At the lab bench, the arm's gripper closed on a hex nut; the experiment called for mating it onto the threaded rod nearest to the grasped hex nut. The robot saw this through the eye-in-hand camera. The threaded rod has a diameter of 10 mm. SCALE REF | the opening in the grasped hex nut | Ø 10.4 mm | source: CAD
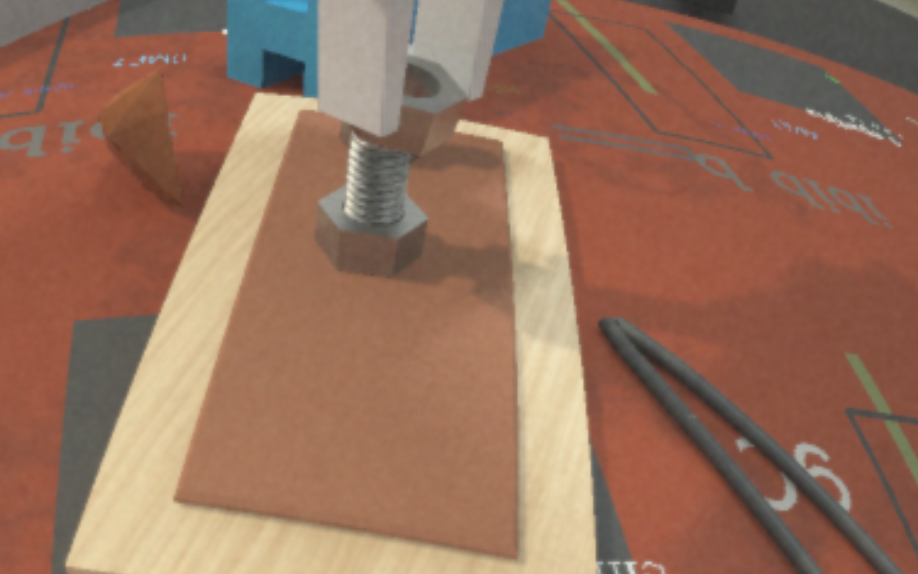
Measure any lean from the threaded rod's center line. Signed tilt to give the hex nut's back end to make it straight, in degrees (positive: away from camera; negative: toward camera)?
+7°
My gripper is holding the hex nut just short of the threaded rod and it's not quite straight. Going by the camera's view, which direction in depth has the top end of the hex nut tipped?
Toward the camera
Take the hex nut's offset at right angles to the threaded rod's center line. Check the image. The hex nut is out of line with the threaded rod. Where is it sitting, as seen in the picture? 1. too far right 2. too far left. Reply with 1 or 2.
1
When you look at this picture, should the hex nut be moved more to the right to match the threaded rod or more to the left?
left
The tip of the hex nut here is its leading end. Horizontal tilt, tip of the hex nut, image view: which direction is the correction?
Right
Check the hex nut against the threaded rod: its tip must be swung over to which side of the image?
Right
